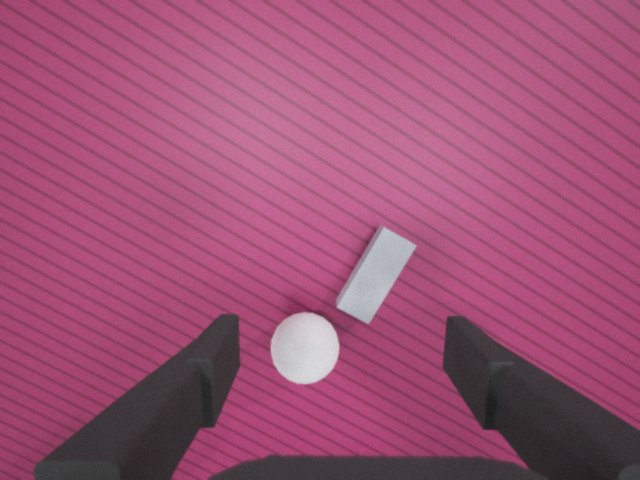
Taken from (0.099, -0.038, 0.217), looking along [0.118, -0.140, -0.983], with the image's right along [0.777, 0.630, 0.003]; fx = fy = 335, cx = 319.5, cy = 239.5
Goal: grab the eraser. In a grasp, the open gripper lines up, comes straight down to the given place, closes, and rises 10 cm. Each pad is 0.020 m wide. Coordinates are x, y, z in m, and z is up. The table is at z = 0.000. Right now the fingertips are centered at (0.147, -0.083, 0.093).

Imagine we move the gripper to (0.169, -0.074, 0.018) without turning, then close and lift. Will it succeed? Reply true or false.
false

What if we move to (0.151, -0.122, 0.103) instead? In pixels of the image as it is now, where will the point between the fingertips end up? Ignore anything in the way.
(288, 433)

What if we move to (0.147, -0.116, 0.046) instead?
(298, 343)
